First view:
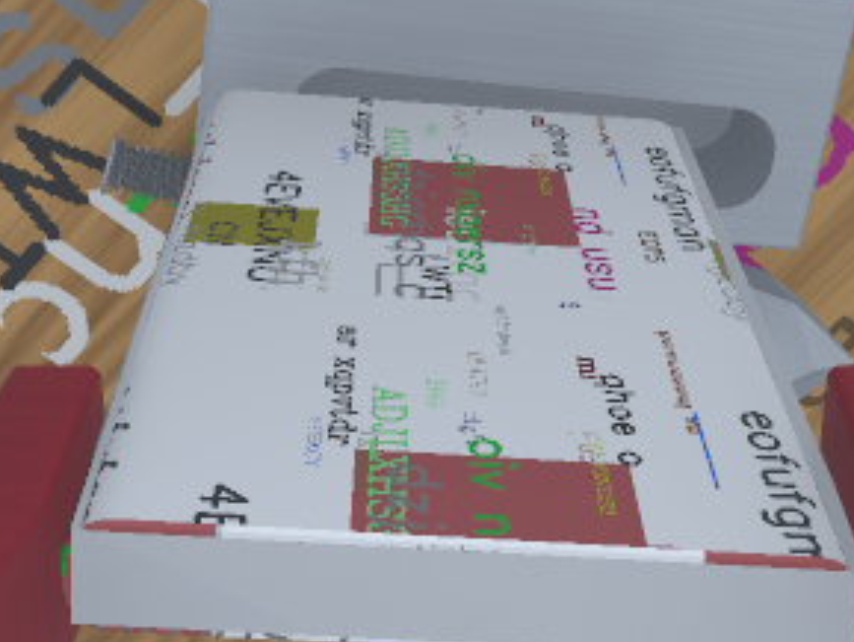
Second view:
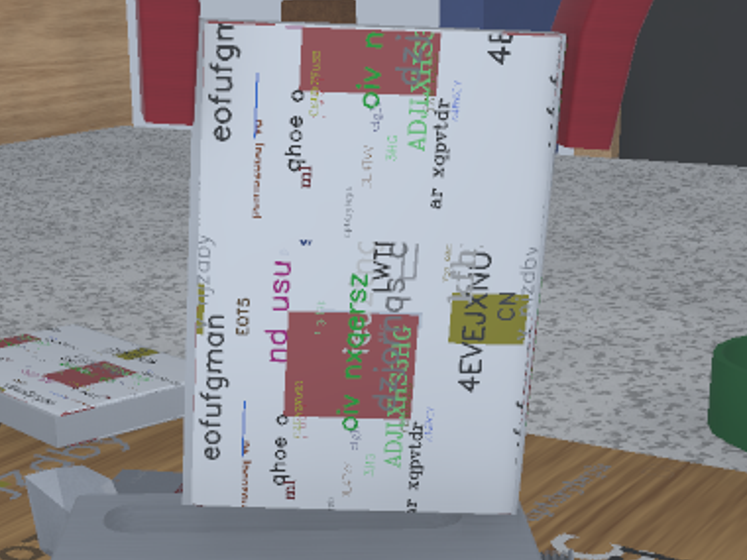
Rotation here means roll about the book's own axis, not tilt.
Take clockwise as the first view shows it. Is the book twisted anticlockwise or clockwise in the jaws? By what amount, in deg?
5.3° clockwise

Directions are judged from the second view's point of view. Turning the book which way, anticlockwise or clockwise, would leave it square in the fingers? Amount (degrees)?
5.3° anticlockwise
